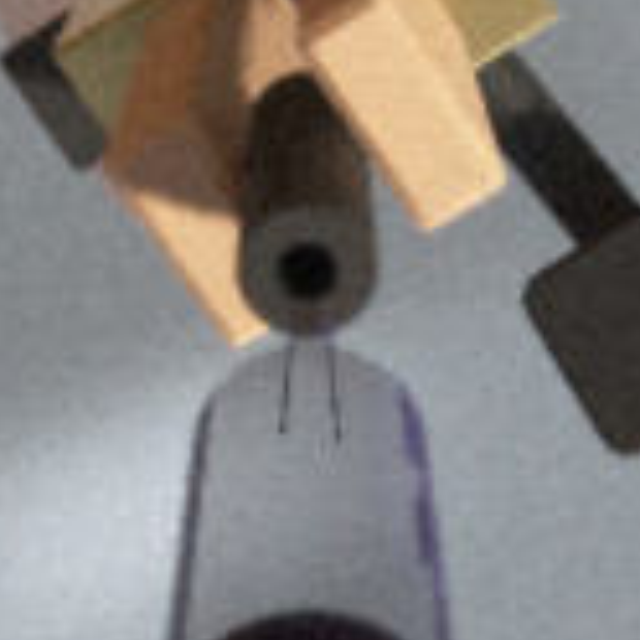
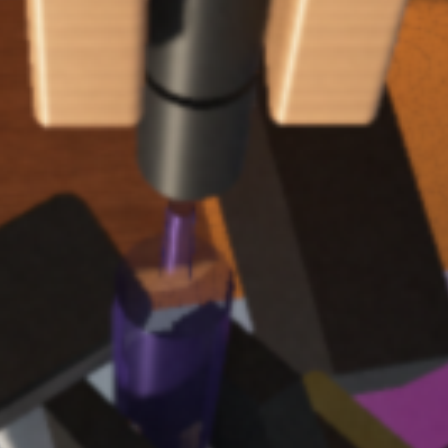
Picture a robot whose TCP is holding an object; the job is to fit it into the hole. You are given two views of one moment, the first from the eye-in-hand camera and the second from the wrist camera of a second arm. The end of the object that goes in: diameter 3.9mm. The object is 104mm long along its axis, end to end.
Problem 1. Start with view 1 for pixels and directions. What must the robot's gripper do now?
It's lined up and straight, so guide it straight in.

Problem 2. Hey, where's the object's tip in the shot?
(309, 324)

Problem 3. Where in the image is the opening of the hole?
(306, 271)

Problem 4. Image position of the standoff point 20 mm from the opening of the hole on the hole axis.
(306, 386)

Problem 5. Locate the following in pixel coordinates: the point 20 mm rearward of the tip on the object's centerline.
(309, 459)

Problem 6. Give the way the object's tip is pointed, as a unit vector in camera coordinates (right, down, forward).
[0.00, -0.19, 0.98]

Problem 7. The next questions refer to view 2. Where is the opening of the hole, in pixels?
(190, 156)

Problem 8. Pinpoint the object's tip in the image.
(181, 205)

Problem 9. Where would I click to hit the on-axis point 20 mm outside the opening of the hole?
(182, 246)

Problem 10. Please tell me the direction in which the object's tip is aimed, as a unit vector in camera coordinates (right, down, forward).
[0.07, -0.49, -0.87]

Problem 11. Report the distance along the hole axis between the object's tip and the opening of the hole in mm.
11 mm

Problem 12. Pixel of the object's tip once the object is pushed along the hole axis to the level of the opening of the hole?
(186, 154)

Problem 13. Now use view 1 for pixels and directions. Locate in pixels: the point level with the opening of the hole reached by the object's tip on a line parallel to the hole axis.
(309, 266)
